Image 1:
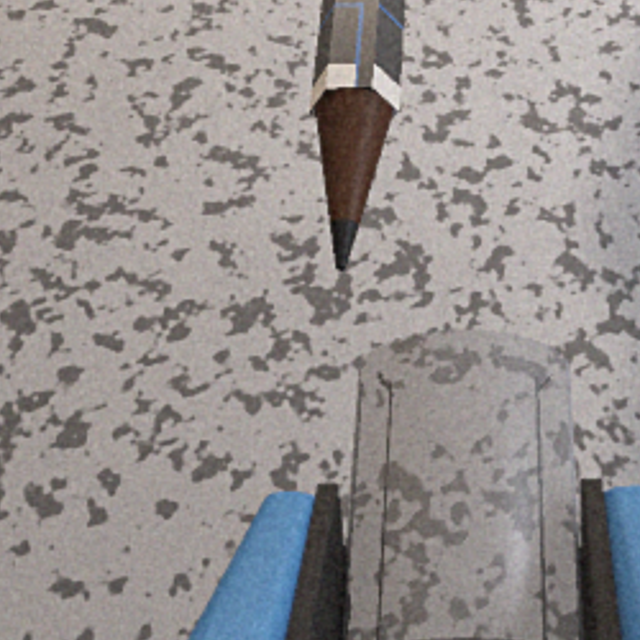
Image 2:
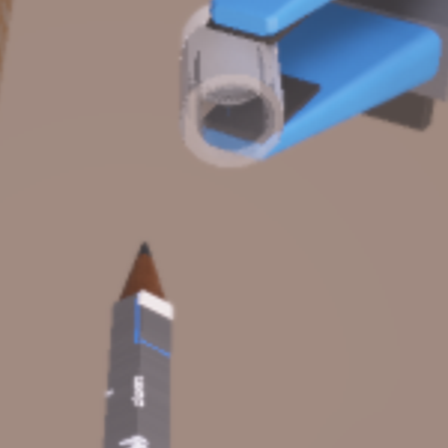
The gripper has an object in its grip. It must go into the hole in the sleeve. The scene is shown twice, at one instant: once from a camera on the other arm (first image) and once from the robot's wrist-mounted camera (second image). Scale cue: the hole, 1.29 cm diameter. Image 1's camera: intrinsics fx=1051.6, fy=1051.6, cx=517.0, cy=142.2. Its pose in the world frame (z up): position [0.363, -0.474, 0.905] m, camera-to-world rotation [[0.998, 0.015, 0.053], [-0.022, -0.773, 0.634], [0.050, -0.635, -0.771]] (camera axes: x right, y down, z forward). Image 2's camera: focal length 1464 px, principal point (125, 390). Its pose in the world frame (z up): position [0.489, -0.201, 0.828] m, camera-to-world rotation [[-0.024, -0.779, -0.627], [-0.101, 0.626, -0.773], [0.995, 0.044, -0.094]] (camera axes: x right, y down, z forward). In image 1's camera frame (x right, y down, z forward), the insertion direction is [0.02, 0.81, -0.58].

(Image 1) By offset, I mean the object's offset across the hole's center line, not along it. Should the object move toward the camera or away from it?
toward
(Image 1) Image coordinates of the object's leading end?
(340, 268)
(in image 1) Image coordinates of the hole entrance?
(464, 374)
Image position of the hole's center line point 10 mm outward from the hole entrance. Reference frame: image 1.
(466, 273)
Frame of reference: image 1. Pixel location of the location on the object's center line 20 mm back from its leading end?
(353, 121)
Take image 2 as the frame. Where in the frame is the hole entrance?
(231, 121)
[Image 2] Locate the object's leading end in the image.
(144, 244)
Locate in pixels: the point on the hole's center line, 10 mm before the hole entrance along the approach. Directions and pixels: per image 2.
(233, 150)
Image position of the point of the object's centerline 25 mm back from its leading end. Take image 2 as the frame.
(141, 331)
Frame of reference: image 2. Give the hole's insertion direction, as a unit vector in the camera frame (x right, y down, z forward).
[0.03, -0.63, 0.78]
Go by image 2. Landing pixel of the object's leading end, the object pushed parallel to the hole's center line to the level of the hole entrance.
(146, 188)
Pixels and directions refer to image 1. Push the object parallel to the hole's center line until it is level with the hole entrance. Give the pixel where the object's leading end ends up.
(325, 436)
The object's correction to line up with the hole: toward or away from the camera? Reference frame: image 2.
Toward
